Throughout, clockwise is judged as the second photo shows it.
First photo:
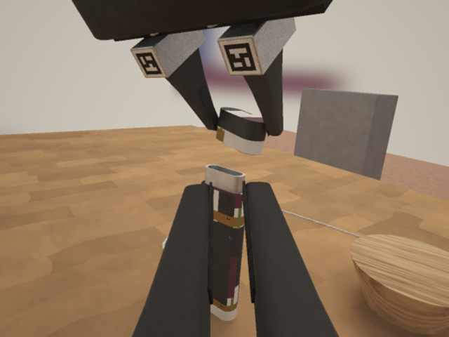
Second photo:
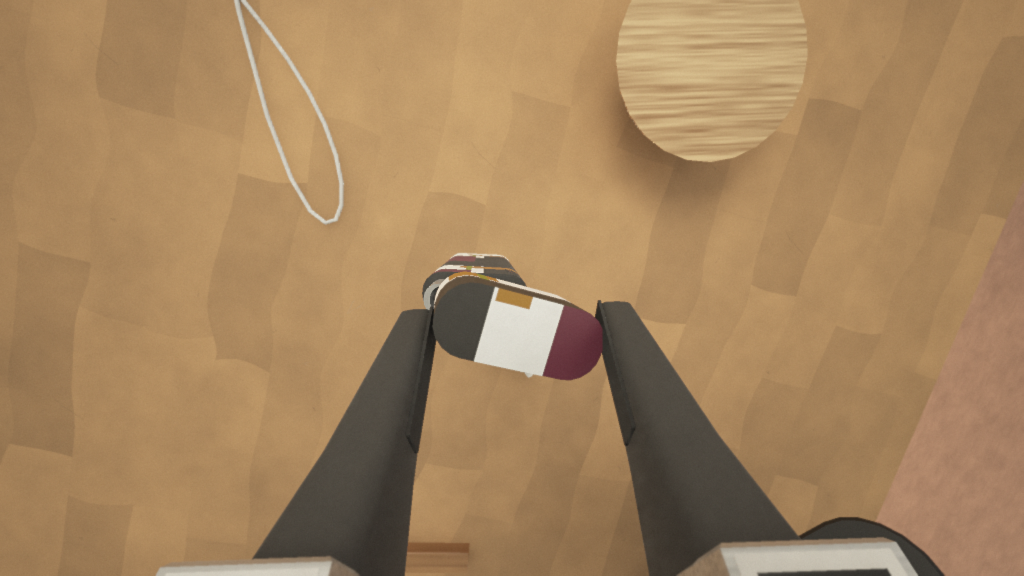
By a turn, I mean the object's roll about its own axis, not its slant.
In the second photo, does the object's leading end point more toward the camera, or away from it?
away
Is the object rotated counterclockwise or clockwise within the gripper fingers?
clockwise
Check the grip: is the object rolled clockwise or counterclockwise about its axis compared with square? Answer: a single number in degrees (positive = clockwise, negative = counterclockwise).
+19
